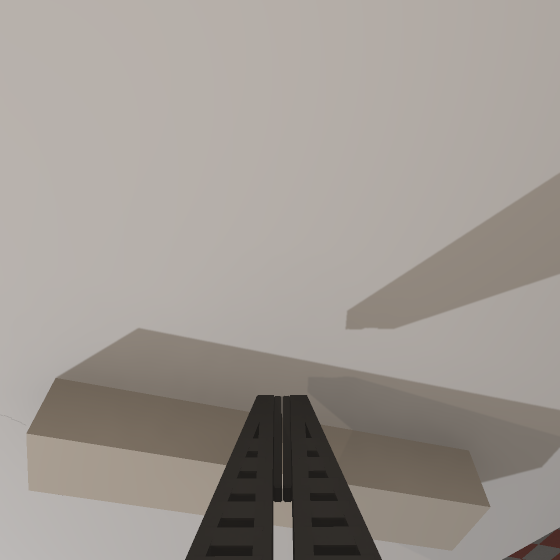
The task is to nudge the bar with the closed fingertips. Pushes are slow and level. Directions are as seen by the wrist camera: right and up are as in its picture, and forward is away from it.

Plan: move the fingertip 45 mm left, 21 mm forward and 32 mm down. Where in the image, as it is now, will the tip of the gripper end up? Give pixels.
(134, 489)

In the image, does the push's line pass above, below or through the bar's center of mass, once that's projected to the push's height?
Above it

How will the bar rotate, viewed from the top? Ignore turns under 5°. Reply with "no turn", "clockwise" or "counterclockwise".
counterclockwise
